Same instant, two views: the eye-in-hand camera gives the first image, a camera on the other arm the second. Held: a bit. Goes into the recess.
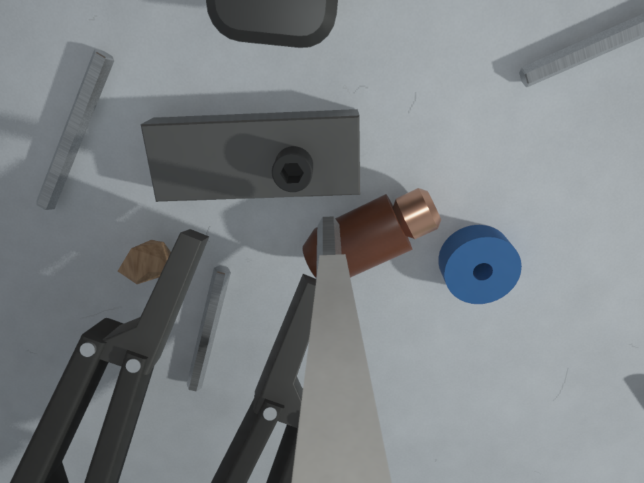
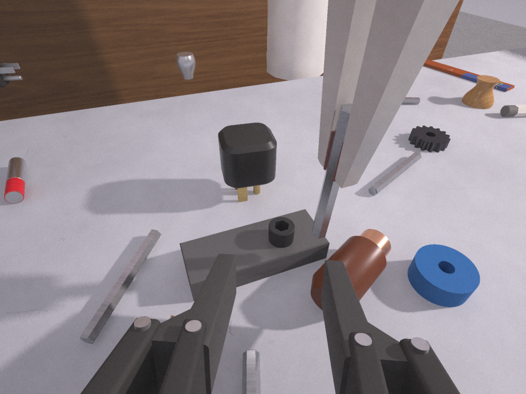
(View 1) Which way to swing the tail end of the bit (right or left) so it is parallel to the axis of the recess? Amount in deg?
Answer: 1° left

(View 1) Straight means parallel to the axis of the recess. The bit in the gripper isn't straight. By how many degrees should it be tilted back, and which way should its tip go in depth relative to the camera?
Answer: 2°, tip away from the camera

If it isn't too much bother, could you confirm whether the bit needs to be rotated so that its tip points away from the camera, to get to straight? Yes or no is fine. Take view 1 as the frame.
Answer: Yes

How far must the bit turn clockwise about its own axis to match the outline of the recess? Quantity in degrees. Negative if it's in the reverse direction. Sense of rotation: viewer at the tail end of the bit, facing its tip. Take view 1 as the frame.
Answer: 0

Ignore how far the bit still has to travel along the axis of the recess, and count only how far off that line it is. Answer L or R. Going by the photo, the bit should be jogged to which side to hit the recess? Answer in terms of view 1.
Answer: L

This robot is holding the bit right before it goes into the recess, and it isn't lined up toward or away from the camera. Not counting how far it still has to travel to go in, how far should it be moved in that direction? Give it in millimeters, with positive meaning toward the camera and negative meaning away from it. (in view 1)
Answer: +14 mm

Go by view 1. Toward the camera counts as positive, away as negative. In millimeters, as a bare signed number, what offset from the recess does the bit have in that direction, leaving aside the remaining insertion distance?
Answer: -14

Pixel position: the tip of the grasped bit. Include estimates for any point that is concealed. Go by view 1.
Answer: [328, 224]

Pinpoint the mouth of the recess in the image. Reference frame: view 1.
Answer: [291, 173]

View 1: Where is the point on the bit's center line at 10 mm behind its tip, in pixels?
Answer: [328, 238]

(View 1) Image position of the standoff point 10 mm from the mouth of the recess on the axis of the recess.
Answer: [289, 182]

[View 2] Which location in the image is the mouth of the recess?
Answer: [281, 225]

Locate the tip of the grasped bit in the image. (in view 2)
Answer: [318, 233]

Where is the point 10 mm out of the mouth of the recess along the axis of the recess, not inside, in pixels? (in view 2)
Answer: [282, 211]

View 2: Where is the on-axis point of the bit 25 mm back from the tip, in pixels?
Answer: [328, 195]

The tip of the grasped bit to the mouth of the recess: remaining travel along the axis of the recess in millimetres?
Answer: 6 mm

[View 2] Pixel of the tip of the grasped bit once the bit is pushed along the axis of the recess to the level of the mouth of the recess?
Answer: [316, 242]

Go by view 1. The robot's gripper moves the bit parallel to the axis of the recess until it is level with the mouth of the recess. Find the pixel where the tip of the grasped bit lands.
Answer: [328, 217]

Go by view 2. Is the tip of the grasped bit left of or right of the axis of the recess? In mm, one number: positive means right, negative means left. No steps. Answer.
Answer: 18

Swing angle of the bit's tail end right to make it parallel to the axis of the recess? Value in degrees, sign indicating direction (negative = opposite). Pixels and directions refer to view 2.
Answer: -2

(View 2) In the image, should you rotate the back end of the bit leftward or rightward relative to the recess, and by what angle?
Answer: Leftward, 2°
